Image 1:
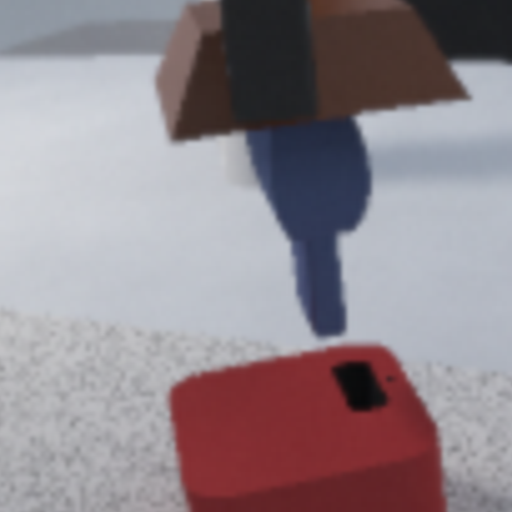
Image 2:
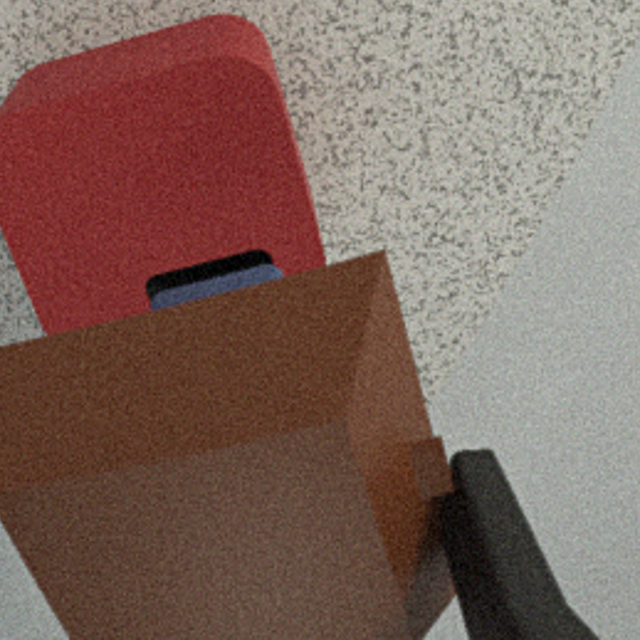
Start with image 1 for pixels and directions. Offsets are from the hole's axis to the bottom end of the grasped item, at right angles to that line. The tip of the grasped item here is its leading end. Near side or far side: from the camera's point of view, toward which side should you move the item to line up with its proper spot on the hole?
Near side

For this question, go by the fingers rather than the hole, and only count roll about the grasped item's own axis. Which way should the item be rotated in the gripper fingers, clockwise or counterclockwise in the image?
Clockwise

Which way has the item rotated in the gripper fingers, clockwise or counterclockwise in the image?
Counterclockwise

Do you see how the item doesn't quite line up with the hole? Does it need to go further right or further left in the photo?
It needs to go further right.

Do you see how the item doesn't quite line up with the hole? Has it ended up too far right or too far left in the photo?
It's ended up too far left.

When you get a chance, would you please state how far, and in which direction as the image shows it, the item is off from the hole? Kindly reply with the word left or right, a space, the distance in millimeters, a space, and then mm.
left 6.4 mm
